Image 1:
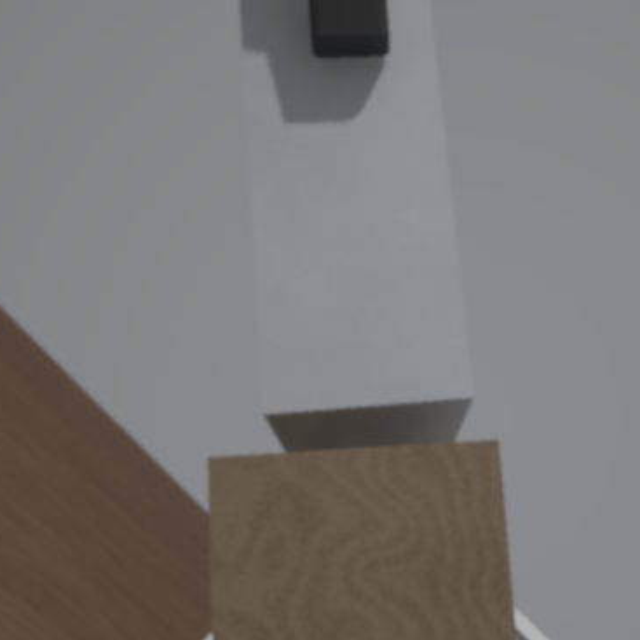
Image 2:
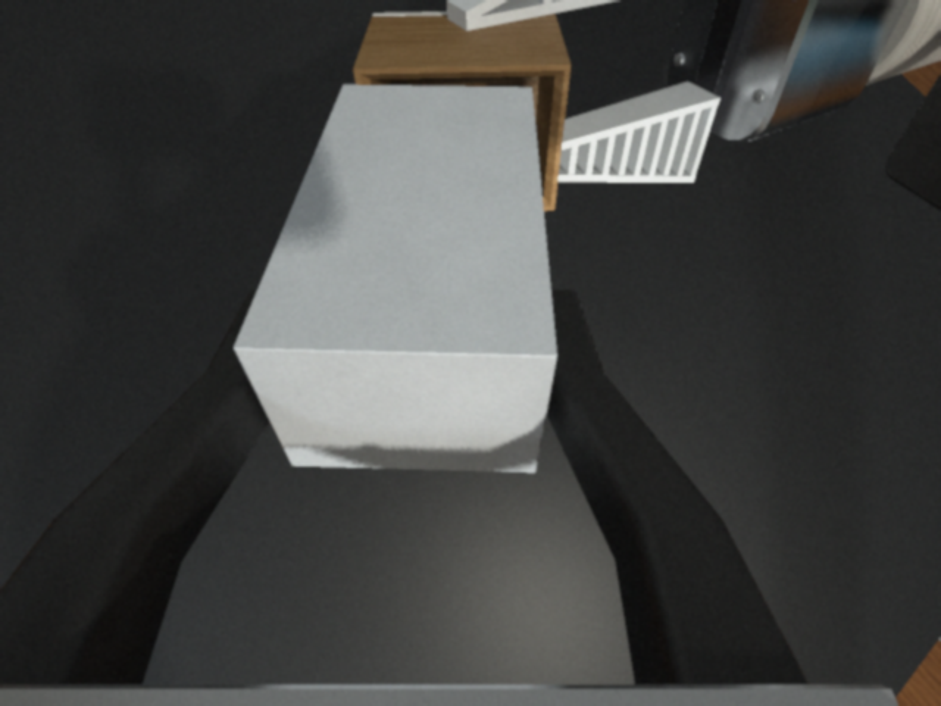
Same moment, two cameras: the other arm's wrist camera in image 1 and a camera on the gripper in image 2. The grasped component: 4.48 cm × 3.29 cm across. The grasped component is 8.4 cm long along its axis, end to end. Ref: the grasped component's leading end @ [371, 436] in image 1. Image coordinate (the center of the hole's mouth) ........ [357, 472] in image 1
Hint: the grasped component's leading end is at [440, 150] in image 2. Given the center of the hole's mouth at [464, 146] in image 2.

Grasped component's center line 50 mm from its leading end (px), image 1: [350, 183]
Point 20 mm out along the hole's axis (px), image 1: [350, 360]
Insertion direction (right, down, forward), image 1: [0.08, 0.98, -0.18]
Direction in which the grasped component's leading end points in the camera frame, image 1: [0.10, 0.97, -0.21]
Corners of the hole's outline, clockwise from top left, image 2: [369, 82], [555, 79], [544, 201], [387, 203]
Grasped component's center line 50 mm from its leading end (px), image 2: [423, 279]
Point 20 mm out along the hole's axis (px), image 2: [463, 186]
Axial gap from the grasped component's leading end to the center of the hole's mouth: 7 mm
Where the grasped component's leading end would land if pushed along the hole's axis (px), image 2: [441, 136]
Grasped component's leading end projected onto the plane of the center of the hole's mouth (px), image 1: [373, 475]
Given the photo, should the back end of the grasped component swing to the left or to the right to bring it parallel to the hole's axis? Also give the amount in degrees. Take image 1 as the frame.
Right, 1.2 degrees
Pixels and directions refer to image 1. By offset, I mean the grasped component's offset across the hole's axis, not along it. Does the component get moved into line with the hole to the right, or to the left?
left
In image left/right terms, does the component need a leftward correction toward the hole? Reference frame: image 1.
Yes
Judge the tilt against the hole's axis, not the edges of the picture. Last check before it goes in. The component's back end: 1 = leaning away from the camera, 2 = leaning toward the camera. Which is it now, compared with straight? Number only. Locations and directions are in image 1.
1
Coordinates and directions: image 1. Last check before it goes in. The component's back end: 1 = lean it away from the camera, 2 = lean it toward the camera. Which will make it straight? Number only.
2
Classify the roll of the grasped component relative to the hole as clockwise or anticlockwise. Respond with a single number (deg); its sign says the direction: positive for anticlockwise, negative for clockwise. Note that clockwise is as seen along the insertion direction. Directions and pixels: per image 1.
-1.0
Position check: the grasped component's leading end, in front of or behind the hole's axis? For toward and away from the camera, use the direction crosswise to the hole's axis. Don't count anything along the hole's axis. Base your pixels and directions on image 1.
Behind
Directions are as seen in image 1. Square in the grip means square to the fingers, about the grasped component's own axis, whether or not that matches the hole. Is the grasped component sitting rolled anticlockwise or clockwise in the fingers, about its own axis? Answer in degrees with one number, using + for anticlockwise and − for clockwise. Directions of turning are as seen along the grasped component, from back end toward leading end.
0.0
